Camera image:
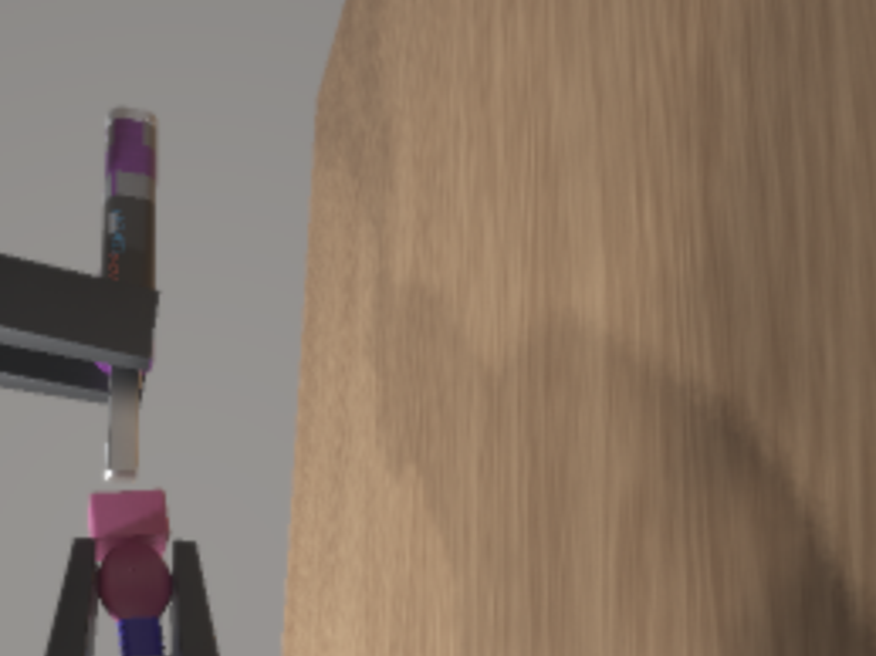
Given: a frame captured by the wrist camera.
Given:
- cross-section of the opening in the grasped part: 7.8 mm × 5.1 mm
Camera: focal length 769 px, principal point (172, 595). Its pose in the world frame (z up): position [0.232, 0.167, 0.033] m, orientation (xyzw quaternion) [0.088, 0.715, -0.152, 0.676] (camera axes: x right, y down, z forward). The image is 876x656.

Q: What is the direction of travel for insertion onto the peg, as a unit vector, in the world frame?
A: [0.00, -1.00, 0.08]
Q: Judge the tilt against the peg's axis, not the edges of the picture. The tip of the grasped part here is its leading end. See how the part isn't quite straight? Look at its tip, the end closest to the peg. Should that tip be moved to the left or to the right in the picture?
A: Right
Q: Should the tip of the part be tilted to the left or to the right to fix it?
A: The tip should be tilted to the right.
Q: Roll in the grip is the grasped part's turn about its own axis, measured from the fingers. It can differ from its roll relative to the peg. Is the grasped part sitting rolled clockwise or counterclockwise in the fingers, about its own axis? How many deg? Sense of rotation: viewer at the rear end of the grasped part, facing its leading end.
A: 5° clockwise
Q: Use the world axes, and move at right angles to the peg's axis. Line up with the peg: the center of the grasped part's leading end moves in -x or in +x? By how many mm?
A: 0.7 mm -x
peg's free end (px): (121, 478)
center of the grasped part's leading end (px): (125, 504)
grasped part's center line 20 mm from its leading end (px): (134, 584)
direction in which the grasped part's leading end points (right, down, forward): [-0.12, -0.94, 0.32]
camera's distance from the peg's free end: 18.4 cm
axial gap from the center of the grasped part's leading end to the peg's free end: 6.4 mm
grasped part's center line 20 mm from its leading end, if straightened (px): (123, 584)
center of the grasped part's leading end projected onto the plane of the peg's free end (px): (125, 479)
